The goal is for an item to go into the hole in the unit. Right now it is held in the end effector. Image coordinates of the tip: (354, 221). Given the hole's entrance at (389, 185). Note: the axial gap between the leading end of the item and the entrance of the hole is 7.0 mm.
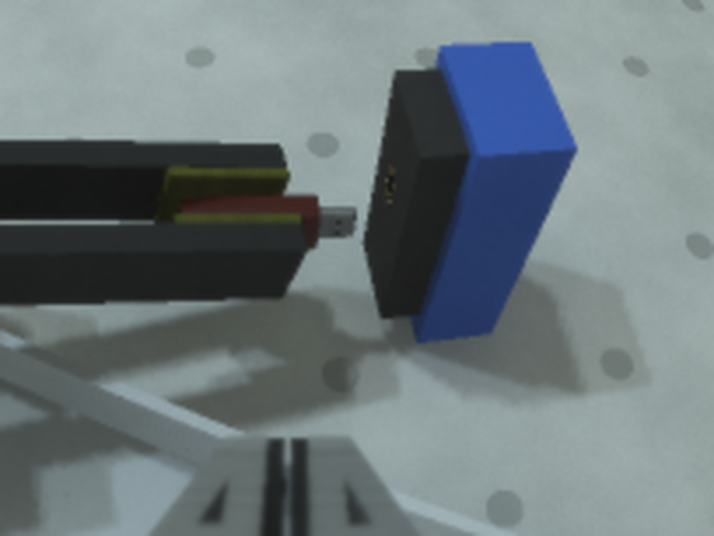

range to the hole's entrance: 16.6 cm
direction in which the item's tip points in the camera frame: [1.00, -0.02, 0.07]
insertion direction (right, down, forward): [0.99, -0.10, 0.12]
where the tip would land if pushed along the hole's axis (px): (390, 218)
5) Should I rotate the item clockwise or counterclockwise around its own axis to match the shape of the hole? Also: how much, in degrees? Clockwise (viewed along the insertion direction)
Unclear from this view: probably between 9.0° clockwise and 28.0° counterclockwise. I'd look again from closer, or from another side.
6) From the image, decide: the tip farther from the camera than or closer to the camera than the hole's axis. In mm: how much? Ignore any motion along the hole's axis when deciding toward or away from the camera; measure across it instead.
Can't tell exactly from this view: probably between 0 mm and 12 mm farther. I'd look again from closer, or from another side.
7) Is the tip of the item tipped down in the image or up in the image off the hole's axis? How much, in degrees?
down, 4.6°
